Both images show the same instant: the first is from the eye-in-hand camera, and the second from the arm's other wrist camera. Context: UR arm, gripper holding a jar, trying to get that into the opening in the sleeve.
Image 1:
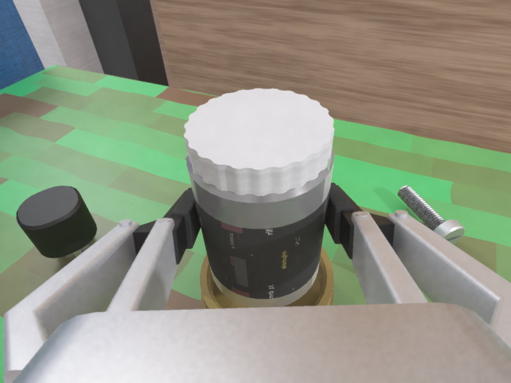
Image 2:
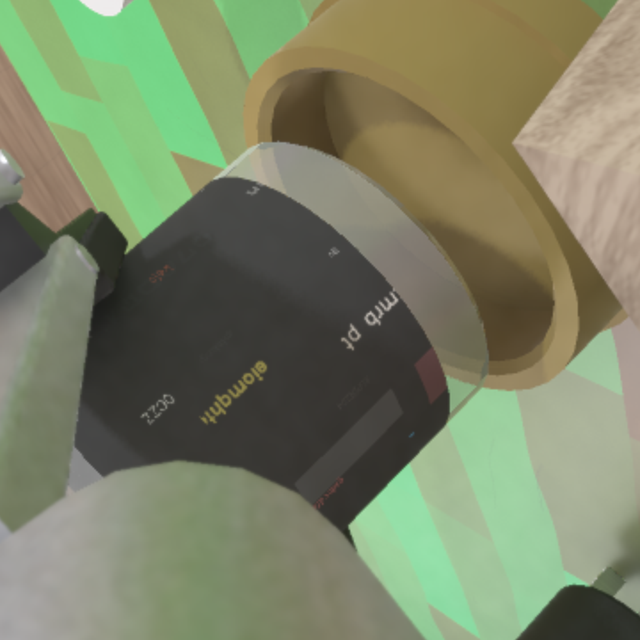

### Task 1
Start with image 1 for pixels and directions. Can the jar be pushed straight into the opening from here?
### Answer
Yes. It's lined up and straight, so slide it straight in.
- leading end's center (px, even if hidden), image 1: (264, 261)
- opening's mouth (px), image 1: (266, 270)
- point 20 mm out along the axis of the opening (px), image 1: (265, 250)
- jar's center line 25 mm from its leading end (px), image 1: (263, 233)
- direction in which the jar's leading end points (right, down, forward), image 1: [0.04, 0.73, 0.68]
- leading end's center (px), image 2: (358, 272)
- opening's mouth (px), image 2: (392, 232)
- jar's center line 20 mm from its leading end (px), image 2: (284, 342)
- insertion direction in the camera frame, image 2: [0.72, -0.65, 0.23]
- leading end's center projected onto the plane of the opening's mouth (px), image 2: (397, 236)
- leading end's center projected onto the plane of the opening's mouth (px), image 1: (264, 272)
